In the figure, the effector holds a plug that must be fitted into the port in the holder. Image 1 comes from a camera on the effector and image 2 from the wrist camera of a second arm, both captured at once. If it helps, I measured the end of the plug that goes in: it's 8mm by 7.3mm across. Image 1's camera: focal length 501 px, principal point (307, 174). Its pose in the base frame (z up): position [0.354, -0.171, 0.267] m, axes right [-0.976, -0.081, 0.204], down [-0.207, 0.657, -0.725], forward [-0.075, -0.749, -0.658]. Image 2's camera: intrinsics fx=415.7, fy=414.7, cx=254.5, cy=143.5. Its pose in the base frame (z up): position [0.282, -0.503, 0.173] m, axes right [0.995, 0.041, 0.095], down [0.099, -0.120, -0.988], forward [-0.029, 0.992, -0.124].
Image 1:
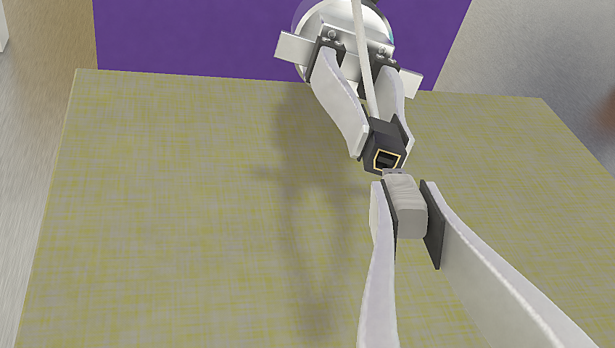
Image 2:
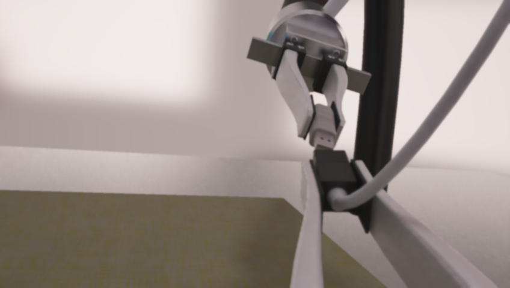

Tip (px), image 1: (392, 177)
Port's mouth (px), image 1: (385, 161)
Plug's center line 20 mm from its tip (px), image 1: (400, 196)
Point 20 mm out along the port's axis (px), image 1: (391, 185)
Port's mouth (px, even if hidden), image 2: (328, 163)
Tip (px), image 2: (323, 152)
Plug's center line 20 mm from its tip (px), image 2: (322, 131)
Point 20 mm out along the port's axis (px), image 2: (324, 146)
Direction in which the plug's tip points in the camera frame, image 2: [-0.12, 0.49, -0.86]
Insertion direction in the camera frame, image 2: [-0.06, 0.36, -0.93]
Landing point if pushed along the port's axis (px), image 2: (325, 163)
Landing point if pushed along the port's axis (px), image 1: (388, 162)

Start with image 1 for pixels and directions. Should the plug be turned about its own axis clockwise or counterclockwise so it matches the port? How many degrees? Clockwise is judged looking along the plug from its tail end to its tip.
18° clockwise

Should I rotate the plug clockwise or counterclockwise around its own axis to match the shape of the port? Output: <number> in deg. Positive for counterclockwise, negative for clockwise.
-18

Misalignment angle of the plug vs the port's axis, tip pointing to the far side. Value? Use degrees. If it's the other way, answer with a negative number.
+9

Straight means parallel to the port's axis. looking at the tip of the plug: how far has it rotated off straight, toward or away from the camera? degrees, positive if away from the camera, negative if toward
+9°

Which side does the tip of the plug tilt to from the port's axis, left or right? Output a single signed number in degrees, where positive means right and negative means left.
-2

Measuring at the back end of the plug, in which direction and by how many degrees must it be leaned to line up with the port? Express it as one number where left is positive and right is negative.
+2°
